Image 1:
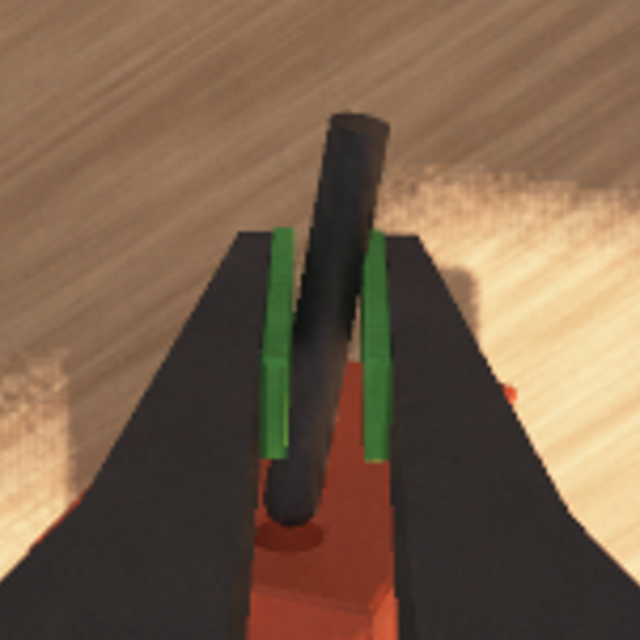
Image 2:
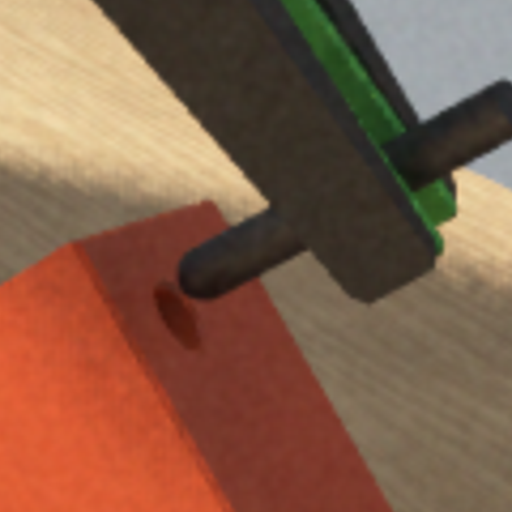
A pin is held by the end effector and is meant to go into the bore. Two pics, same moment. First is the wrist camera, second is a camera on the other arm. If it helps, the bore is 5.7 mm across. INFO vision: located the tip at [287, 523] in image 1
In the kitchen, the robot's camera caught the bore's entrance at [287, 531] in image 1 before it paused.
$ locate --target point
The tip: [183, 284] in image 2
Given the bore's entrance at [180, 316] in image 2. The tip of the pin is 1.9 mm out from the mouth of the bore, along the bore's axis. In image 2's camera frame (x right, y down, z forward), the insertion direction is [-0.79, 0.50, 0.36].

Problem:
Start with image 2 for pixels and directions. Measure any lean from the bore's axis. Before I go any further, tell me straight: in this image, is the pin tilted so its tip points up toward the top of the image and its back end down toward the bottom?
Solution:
Yes
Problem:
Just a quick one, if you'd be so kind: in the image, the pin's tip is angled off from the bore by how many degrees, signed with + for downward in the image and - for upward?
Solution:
-3°
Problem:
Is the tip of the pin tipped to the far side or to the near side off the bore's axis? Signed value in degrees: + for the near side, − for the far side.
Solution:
-9
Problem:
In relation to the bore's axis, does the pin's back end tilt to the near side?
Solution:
Yes
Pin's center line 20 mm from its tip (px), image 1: [330, 283]
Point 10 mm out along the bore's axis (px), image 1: [286, 415]
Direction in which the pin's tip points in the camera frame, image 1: [-0.15, 0.93, 0.34]
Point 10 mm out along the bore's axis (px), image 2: [282, 254]
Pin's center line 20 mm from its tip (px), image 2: [382, 177]
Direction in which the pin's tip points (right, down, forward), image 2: [-0.75, 0.42, 0.51]
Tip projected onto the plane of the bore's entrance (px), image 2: [165, 296]
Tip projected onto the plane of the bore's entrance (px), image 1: [287, 544]
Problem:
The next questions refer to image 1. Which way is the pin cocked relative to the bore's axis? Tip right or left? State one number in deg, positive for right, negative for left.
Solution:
-10
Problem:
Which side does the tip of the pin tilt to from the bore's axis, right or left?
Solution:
Left
